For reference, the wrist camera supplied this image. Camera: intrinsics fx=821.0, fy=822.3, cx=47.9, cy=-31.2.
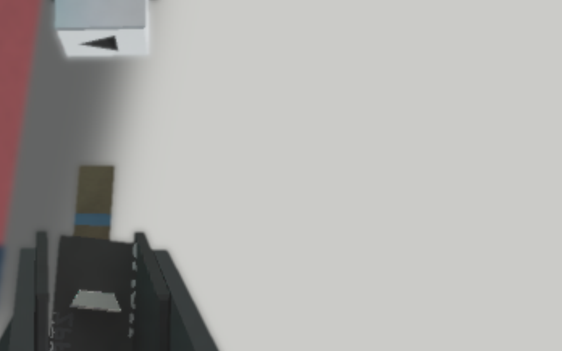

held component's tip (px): x=102, y=167
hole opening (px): x=103, y=43
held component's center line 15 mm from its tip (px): x=94, y=267
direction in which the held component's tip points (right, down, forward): [0.10, -0.90, 0.42]
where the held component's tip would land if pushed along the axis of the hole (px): x=102, y=37
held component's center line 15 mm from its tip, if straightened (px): x=101, y=267

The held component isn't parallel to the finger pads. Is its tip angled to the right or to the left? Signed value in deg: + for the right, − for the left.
+5

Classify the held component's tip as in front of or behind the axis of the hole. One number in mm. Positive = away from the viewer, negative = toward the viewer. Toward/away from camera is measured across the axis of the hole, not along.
-3.2

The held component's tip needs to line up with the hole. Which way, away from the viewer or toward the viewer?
away

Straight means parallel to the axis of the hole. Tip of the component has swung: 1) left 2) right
2

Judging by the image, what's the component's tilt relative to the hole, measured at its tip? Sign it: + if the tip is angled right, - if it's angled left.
4°

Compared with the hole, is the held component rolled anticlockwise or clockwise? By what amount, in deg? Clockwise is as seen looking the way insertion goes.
10° clockwise

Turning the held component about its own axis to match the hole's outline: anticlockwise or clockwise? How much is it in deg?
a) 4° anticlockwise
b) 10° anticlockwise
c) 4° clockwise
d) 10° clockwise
b
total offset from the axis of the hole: 3.2 mm
